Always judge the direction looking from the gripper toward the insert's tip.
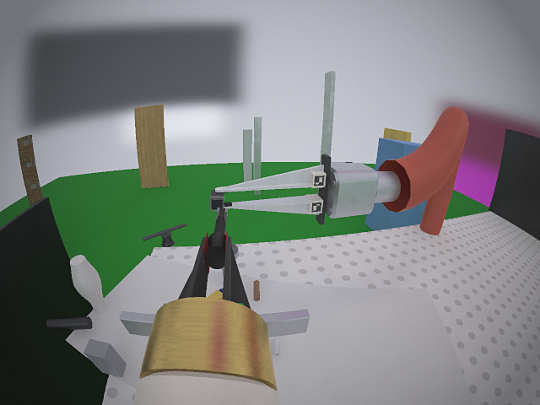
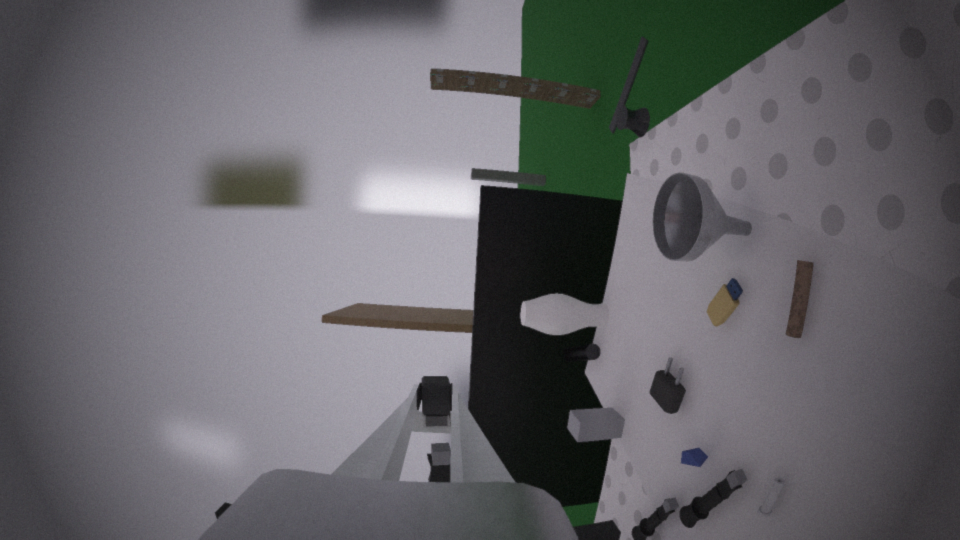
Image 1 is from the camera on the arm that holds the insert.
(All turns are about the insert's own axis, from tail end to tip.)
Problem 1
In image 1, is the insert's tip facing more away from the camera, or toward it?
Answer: away
